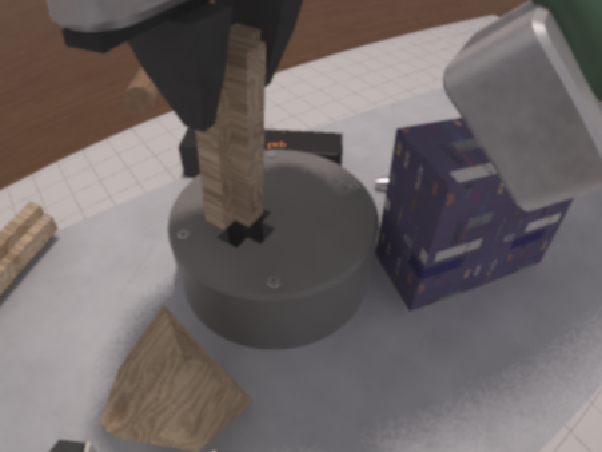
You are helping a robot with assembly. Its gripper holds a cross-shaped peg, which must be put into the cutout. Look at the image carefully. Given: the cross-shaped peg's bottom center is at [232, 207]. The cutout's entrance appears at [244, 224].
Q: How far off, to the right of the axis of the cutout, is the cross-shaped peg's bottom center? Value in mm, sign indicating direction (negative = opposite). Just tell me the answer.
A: -5
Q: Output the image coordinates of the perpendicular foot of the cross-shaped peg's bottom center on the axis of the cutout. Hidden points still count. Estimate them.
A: [243, 212]
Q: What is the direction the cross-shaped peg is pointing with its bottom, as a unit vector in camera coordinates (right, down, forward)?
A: [-0.03, 0.61, 0.79]
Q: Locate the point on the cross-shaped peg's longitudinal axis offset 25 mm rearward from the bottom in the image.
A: [230, 168]
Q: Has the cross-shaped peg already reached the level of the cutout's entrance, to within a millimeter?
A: no
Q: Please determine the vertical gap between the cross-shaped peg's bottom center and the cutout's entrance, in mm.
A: 8
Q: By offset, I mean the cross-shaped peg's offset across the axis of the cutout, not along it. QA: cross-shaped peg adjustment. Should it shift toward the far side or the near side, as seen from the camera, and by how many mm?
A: Near side, 4 mm
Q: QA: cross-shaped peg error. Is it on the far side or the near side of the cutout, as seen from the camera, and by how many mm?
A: Far side, 4 mm
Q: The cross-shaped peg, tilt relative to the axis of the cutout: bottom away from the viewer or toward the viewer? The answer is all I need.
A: away
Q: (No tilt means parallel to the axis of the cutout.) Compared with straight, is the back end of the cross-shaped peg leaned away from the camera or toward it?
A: Toward the camera
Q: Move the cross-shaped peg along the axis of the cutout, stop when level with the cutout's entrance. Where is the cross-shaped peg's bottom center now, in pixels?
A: [234, 220]
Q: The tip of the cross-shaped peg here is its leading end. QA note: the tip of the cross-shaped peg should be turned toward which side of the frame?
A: Right
